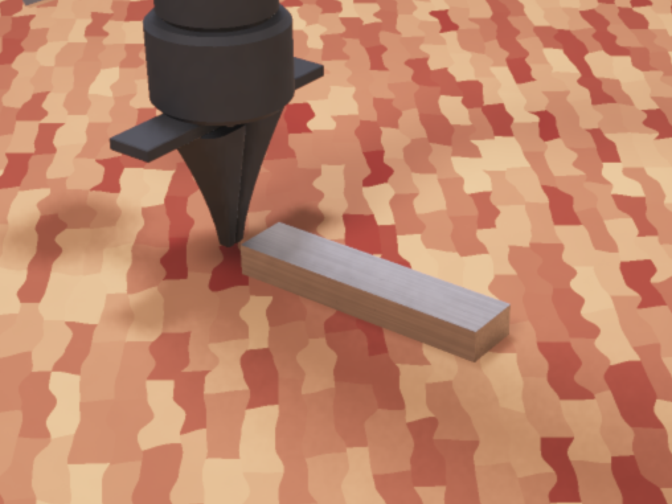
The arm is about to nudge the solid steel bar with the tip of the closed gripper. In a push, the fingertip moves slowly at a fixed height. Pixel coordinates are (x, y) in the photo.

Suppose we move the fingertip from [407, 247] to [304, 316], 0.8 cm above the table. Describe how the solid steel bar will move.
It slides, and turns counterclockwise by about 45° (seen from above).
